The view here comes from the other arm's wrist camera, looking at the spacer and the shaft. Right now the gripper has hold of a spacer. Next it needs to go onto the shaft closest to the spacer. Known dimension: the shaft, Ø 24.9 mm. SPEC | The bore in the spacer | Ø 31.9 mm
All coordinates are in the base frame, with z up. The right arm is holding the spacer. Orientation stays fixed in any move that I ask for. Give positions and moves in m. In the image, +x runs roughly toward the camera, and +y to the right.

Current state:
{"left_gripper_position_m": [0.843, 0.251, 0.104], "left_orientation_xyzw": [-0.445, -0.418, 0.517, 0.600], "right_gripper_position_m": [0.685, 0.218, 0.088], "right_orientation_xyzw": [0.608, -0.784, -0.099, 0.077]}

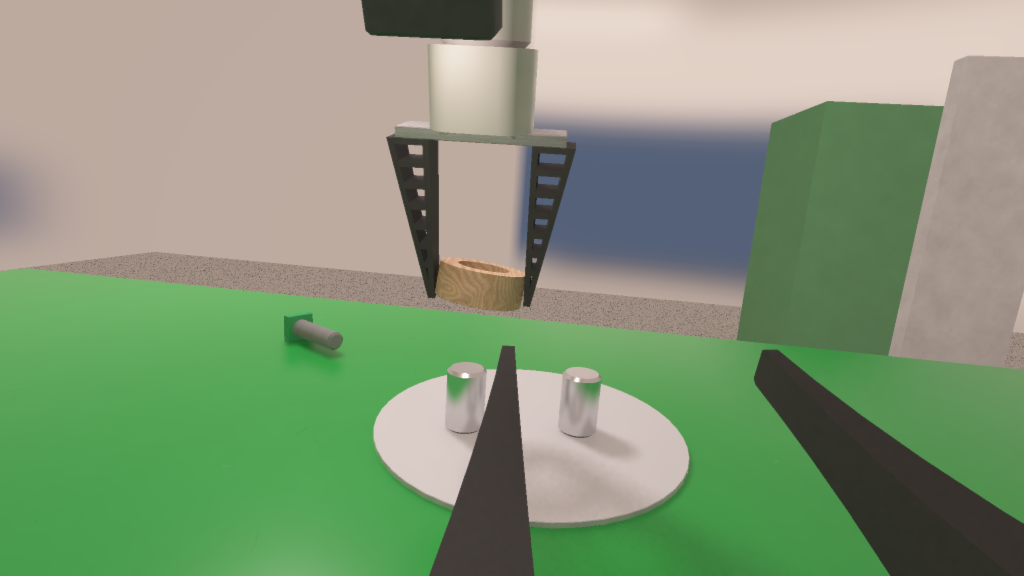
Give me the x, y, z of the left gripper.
[0.843, 0.251, 0.104]

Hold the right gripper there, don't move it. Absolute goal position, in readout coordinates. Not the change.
[0.685, 0.218, 0.088]
